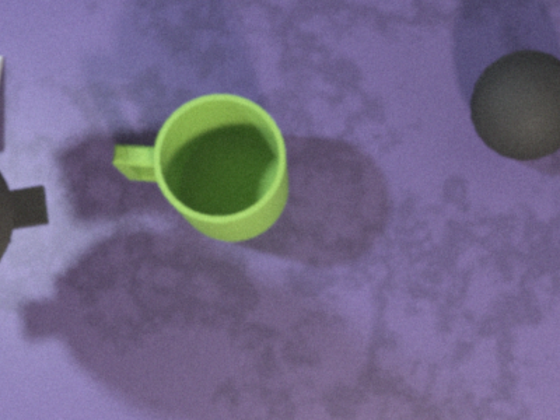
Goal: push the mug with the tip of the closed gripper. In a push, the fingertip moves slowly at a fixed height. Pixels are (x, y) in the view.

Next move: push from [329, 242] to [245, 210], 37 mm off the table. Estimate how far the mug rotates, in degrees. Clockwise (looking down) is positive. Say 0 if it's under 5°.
26
